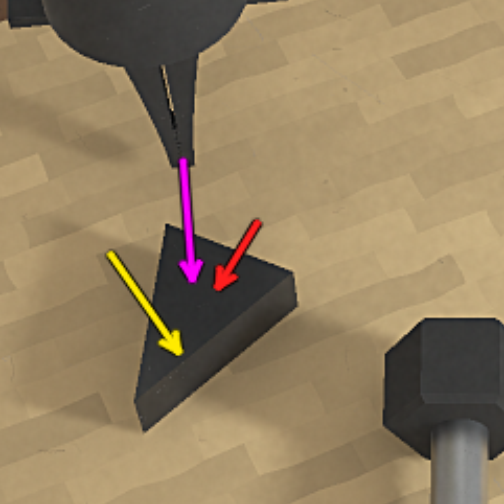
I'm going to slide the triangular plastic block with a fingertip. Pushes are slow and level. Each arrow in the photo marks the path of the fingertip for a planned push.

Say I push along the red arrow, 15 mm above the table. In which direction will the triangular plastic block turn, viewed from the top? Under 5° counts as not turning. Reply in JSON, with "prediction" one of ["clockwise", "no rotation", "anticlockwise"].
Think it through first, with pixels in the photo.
The push goes from (257, 222) to (218, 286).
In the photo, it goes mostly down.
The center of mass is at (202, 314).
The push's line passes through the center of mass.
Pushing down, through the center of mass, slides it with almost no turn.
Answer: {"prediction": "no rotation"}
